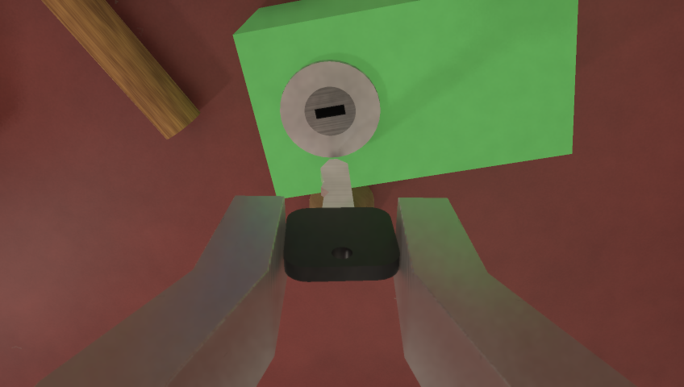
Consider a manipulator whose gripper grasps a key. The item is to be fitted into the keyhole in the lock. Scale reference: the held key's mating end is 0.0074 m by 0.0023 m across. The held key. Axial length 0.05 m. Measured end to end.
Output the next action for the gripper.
Tilt the key's tail end 3 degrees left, pivoting on its tip. Turn it 11 degrees counterclockwise, as seen from its tail end. Shift the key 1.6 mm left and 13.8 mm to the near side. Then slide it straight in.
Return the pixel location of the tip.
(333,162)
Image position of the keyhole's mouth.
(330,111)
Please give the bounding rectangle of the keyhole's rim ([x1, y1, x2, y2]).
[314, 104, 345, 119]
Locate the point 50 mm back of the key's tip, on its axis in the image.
(343,273)
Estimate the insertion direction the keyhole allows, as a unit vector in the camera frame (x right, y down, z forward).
[0.00, -0.47, 0.88]
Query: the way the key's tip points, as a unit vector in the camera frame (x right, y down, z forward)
[-0.05, -0.46, 0.89]
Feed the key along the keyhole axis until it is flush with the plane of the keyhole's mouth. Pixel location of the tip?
(333,160)
